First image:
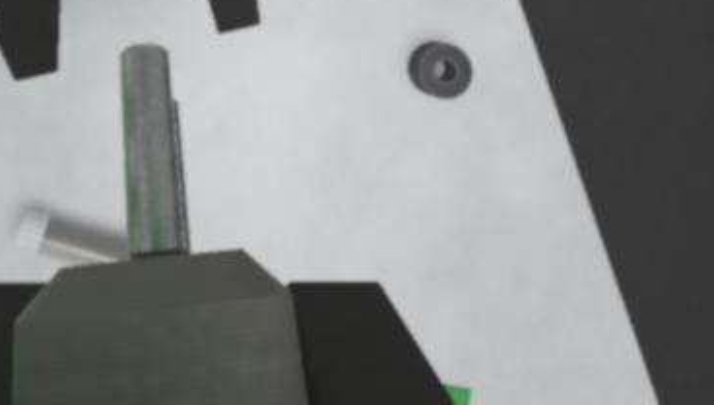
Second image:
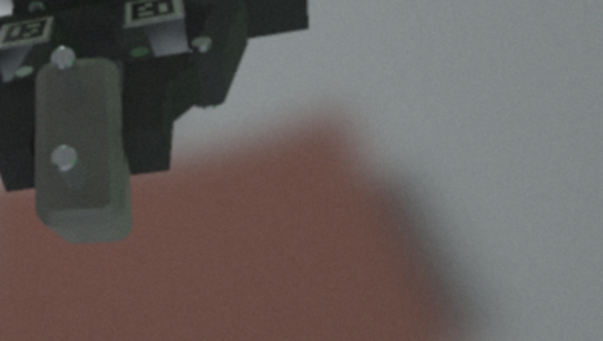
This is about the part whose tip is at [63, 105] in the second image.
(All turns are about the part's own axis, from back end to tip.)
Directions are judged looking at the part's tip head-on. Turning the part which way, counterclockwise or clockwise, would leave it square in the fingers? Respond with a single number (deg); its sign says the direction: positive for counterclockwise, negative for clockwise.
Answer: 3
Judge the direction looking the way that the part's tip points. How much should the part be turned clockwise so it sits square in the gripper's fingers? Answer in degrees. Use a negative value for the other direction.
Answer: 3
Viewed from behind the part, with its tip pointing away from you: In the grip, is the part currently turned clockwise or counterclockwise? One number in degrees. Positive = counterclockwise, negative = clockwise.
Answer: 3
